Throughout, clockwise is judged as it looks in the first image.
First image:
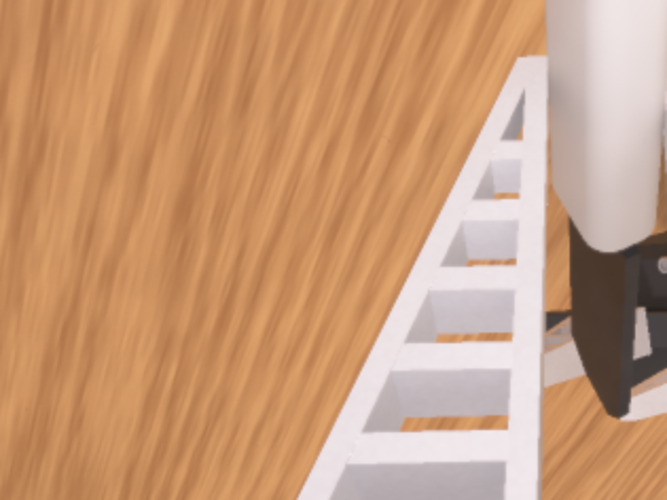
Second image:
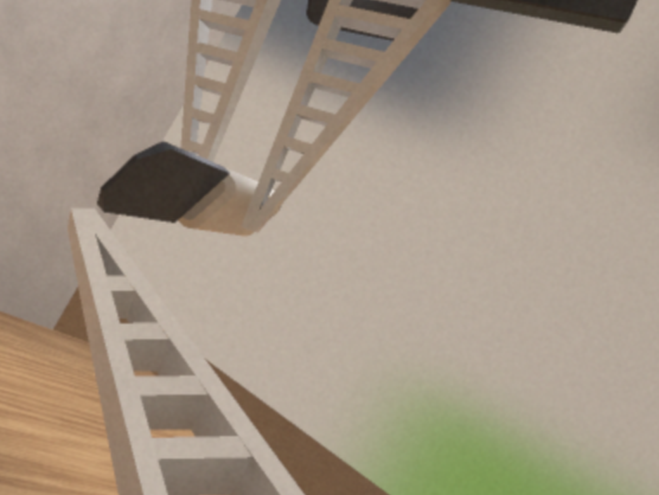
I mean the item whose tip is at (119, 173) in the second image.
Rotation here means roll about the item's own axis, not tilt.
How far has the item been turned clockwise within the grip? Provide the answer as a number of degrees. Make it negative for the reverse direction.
-26

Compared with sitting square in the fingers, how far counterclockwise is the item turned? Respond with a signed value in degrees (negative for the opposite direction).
26
